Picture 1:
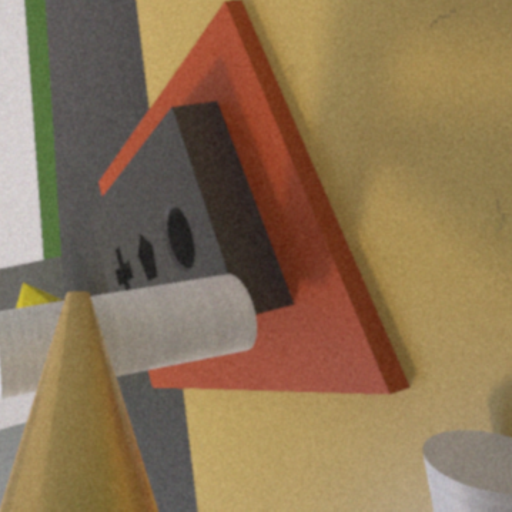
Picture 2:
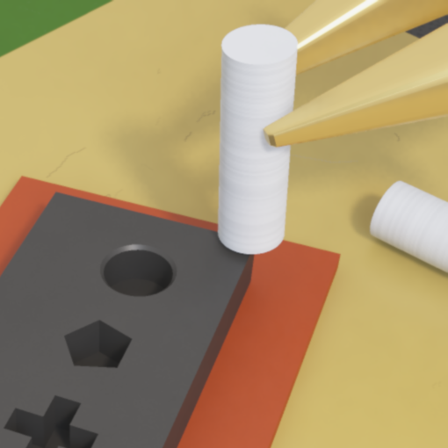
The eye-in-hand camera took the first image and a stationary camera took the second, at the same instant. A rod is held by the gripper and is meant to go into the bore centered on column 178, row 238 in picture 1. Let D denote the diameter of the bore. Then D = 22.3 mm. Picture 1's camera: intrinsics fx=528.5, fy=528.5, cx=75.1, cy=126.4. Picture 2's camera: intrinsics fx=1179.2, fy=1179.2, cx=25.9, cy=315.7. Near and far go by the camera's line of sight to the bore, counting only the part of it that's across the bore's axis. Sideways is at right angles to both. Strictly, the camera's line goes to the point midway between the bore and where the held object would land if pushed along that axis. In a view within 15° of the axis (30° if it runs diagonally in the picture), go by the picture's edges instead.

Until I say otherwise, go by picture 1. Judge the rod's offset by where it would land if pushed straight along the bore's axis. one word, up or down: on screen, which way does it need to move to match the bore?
up
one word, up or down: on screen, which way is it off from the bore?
down
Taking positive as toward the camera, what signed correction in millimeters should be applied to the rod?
-31 mm
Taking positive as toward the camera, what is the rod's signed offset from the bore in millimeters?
+31 mm
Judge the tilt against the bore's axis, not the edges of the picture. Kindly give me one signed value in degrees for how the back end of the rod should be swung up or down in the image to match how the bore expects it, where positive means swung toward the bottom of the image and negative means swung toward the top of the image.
+3.4°
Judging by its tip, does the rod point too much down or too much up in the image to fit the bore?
down
